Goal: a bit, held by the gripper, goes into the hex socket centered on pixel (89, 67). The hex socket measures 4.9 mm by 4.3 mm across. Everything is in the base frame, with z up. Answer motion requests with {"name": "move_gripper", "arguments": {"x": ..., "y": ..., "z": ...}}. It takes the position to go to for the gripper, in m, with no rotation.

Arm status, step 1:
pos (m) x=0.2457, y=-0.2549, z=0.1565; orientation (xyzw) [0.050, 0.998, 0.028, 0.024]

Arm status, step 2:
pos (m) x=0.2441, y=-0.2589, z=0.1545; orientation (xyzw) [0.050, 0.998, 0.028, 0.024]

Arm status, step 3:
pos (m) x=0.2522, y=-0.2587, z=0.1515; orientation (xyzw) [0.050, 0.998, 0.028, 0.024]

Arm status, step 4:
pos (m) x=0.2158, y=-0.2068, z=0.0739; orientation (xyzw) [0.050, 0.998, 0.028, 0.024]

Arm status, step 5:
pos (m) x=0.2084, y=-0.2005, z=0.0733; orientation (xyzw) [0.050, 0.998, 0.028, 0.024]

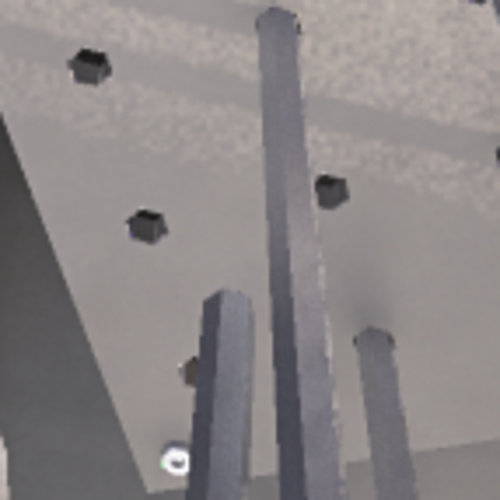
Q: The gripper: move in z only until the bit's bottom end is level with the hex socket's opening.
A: {"name": "move_gripper", "arguments": {"x": 0.2084, "y": -0.2005, "z": 0.0447}}
